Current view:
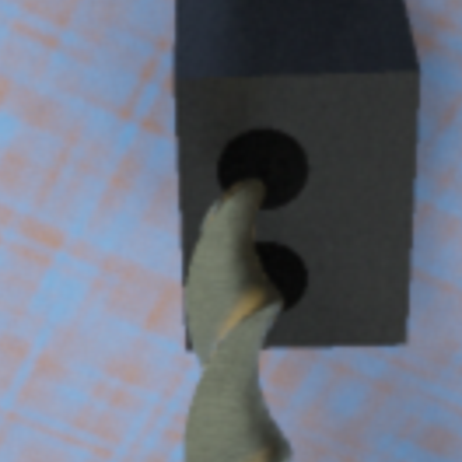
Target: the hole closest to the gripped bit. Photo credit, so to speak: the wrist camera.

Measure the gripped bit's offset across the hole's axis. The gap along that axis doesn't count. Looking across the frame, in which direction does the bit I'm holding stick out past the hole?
To the left.
